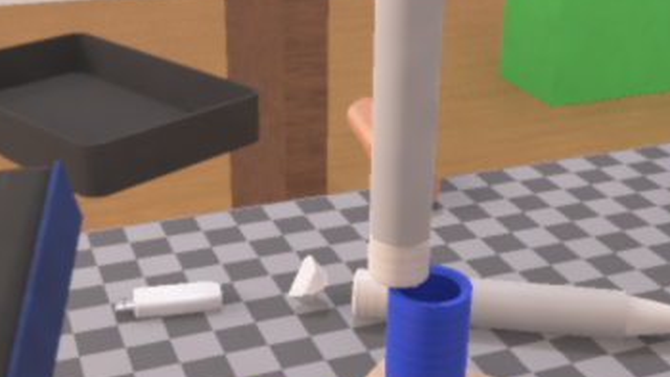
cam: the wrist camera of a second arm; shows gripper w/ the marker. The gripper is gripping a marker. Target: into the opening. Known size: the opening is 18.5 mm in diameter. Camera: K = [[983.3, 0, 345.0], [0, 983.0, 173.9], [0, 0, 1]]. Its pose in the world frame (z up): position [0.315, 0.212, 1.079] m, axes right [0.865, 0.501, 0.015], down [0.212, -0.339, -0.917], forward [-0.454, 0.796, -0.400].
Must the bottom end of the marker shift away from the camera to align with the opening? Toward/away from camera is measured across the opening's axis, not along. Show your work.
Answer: Leading end at (398, 274), opening at (430, 284)
Gap along the axis ≈ 1.0 mm
Pushed straight in, it lands at (398, 277)
Its miss has a component of 5.1 px away from the camera
Scale that way ≈ 1.66 px/mm
Offset = 5.1 / 1.66 = 3.1 mm
Answer: No

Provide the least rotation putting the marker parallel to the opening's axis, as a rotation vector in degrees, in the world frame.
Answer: [0, 0, 0]

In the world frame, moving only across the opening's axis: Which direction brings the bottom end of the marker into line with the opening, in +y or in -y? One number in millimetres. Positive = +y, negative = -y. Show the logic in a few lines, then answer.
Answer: Move right ≈ 9.6 mm, along [0.91, 0.42, 0.00]
Move away from the camera ≈ -3.0 mm, along [-0.42, 0.91, 0.00]
y: 9.6 × 0.42 + -3.0 × 0.91 = 1.3 mm
Answer: +1.3

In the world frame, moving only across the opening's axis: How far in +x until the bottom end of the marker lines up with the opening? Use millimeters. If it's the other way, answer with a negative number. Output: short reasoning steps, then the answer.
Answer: Move right ≈ 9.6 mm, along [0.91, 0.42, 0.00]
Move away from the camera ≈ -3.0 mm, along [-0.42, 0.91, 0.00]
x: 9.6 × 0.91 + -3.0 × -0.42 = 10.0 mm
Answer: +10.0

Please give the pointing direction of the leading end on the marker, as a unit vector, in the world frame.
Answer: [0.00, 0.00, -1.00]
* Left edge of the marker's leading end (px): (371, 273)
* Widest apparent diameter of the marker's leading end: 53 px
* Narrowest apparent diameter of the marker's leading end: 26 px
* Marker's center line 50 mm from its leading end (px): (404, 118)
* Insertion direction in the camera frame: [-0.01, 0.92, 0.40]
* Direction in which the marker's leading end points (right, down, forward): [-0.01, 0.92, 0.40]
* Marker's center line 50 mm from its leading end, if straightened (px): (404, 118)
